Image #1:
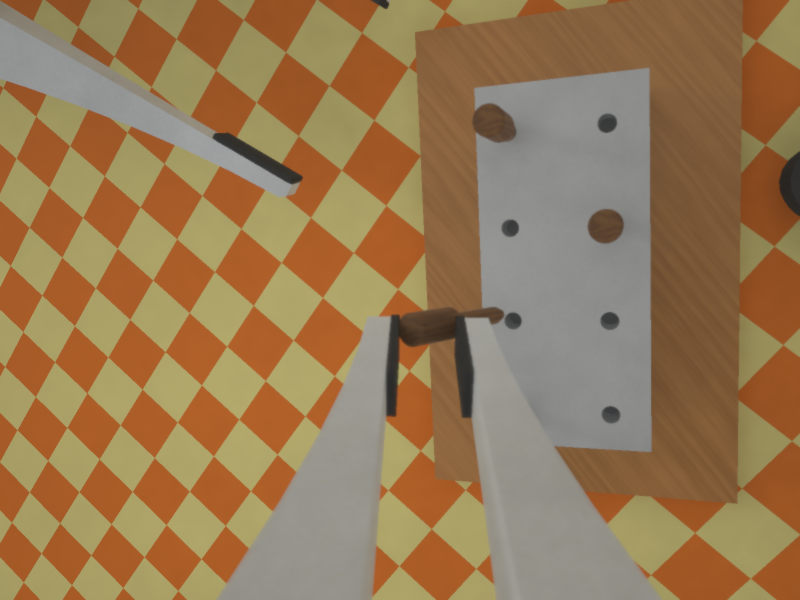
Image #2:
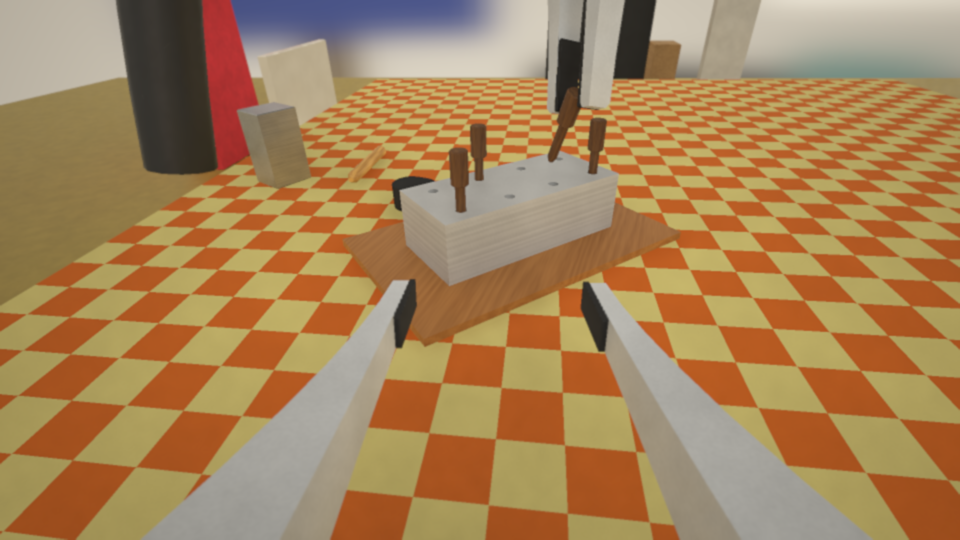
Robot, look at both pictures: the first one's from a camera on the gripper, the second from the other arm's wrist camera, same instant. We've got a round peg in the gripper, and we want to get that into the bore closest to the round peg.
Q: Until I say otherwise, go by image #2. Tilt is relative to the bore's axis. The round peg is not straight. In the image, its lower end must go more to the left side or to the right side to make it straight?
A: right

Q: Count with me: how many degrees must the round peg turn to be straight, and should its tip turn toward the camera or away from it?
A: 20 degrees, toward the camera.

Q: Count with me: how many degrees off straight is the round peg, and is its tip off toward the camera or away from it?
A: 20 degrees, away from the camera.

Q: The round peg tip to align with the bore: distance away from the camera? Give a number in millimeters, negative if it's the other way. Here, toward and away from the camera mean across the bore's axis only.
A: 3.5
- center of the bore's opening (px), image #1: [513, 320]
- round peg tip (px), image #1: [500, 314]
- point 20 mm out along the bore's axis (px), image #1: [500, 333]
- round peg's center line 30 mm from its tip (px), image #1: [426, 327]
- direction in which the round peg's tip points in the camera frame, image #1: [0.68, -0.08, 0.73]
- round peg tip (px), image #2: [550, 160]
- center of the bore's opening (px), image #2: [553, 183]
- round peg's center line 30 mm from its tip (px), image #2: [571, 105]
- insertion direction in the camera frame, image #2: [0.02, 0.84, 0.54]
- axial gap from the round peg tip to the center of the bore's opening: 12.8 mm
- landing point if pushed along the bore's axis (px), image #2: [548, 186]
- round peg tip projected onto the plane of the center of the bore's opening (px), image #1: [508, 307]

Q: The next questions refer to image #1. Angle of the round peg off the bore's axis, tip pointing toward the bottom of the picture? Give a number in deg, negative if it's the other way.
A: 1
